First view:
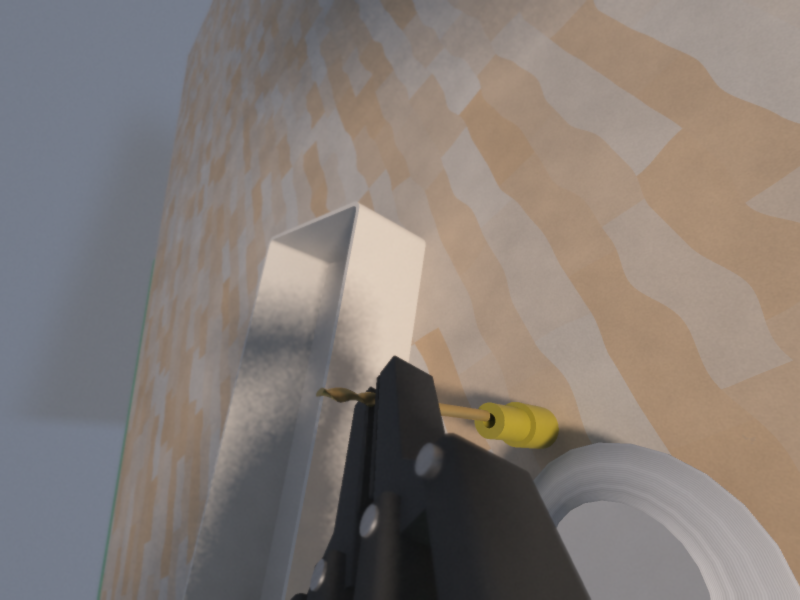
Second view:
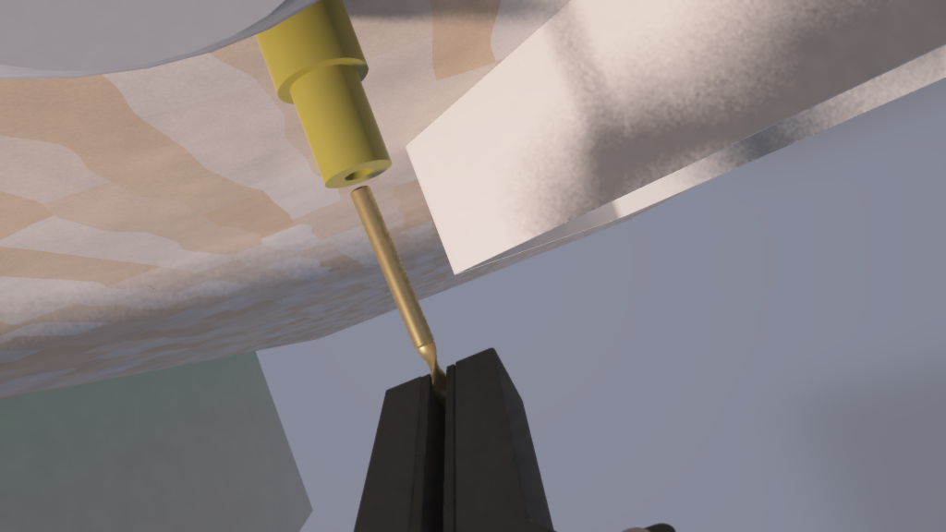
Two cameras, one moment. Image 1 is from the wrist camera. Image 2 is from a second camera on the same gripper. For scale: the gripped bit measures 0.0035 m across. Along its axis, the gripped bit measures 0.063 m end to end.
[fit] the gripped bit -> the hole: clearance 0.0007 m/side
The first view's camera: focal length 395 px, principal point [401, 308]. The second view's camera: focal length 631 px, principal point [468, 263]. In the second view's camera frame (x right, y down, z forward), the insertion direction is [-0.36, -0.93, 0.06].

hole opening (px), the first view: [489, 420]
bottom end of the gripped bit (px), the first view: [486, 415]
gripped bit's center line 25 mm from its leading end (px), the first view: [433, 408]
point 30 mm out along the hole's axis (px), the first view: [428, 412]
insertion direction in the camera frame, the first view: [0.71, 0.26, 0.65]
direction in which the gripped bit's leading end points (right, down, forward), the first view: [0.74, 0.26, 0.63]
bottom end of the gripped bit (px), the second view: [359, 188]
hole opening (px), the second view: [358, 174]
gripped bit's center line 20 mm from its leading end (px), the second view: [405, 299]
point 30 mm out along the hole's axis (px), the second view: [423, 344]
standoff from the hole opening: 0.21 cm
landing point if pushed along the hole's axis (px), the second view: [355, 177]
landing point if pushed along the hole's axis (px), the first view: [489, 416]

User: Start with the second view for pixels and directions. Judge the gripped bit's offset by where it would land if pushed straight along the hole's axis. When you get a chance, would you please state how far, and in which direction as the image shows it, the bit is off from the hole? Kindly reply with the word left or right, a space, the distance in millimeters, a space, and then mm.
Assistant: left 0.8 mm

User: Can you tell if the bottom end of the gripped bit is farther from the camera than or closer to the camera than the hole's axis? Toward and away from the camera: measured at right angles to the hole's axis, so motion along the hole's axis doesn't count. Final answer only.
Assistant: farther

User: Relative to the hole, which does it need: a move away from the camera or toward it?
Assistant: toward

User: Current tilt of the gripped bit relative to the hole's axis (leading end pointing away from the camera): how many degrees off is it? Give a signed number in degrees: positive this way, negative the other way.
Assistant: -1.0

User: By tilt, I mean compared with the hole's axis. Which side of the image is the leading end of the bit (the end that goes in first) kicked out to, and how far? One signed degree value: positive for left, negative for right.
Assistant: 2.1°
